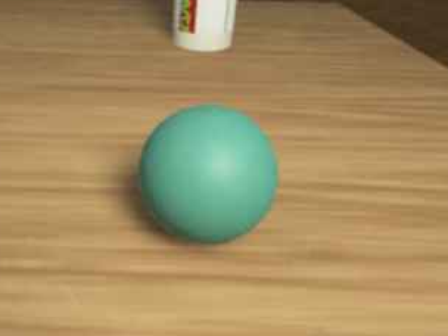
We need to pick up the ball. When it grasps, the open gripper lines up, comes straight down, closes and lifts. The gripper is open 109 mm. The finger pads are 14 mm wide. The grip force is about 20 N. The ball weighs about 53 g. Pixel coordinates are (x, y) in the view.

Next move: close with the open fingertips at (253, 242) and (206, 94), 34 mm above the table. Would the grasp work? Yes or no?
Yes
